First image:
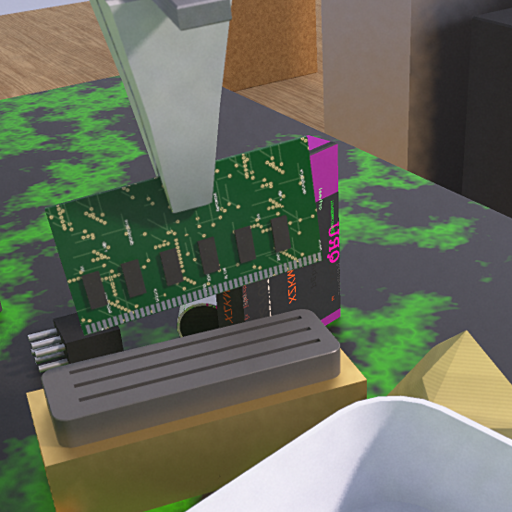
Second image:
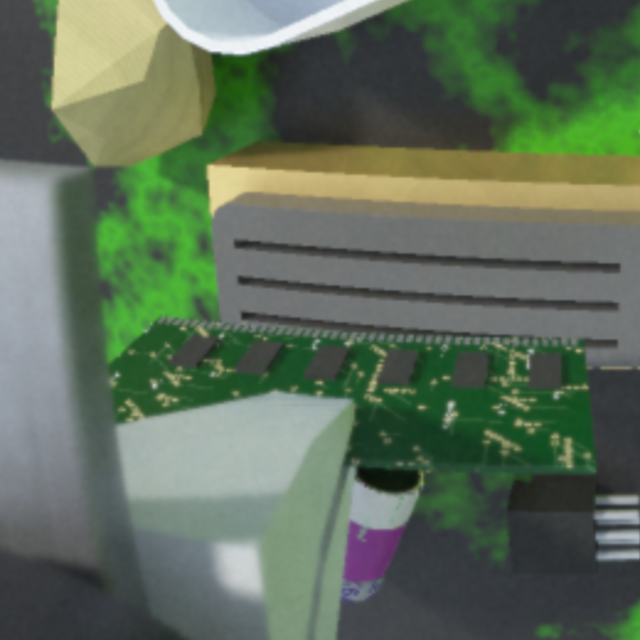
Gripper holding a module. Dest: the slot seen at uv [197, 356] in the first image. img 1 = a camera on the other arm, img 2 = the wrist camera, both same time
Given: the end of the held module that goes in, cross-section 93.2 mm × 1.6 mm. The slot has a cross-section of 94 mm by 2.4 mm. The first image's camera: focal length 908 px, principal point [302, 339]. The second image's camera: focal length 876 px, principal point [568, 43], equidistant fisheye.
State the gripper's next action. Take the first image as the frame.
Tilt the module's rear end 5° right, pivoting on its leading end. Shift the module 6.3 mm left and 1.2 mm towards the camera. Then push it straight in.
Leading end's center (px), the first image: [207, 296]
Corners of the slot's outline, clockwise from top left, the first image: [77, 383], [305, 327], [307, 330], [79, 386]
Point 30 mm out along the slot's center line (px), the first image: [188, 287]
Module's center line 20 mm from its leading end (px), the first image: [197, 248]
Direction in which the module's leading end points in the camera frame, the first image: [0.12, 0.82, 0.56]
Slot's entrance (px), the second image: [418, 297]
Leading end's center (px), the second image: [362, 335]
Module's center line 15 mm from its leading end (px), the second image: [347, 365]
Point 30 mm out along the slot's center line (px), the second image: [384, 349]
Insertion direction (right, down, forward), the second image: [0.07, -0.09, 0.99]
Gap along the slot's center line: 24.8 mm
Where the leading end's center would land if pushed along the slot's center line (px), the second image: [392, 293]
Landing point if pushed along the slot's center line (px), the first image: [213, 352]
